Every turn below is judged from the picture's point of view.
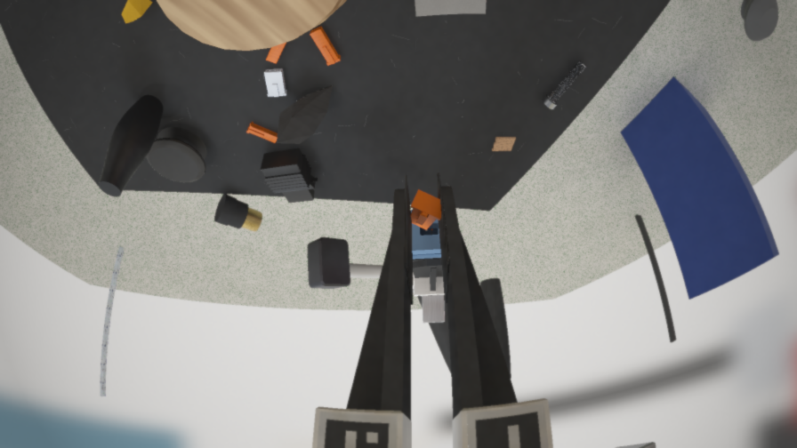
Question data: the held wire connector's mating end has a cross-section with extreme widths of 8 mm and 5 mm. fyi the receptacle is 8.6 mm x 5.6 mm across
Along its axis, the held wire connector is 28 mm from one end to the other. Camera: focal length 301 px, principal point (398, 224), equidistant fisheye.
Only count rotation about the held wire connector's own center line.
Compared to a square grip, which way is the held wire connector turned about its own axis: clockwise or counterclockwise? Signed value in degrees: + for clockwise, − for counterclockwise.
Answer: +27
